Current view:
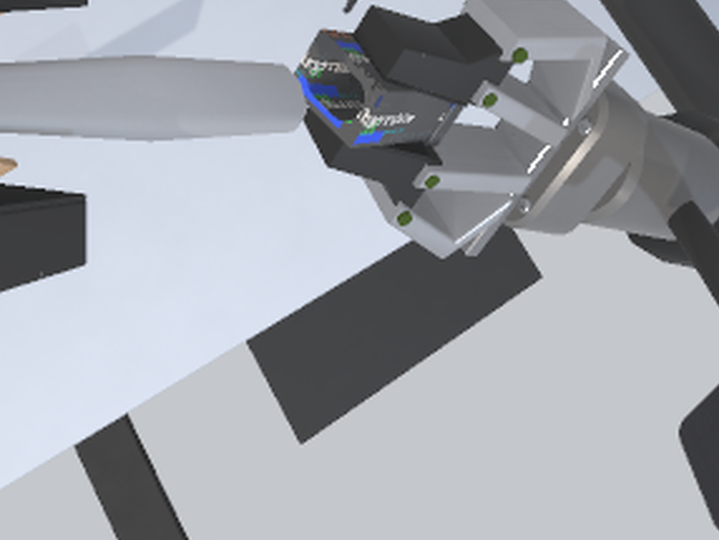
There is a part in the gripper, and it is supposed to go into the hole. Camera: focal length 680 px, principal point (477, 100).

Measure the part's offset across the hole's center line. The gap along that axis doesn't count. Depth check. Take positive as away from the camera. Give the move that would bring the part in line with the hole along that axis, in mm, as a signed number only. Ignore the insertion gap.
+5
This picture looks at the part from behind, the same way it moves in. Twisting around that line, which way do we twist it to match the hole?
Counterclockwise.
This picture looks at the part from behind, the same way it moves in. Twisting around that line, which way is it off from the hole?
Clockwise.
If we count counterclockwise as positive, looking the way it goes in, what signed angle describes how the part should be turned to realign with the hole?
33°
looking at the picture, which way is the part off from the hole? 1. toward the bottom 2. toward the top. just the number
1
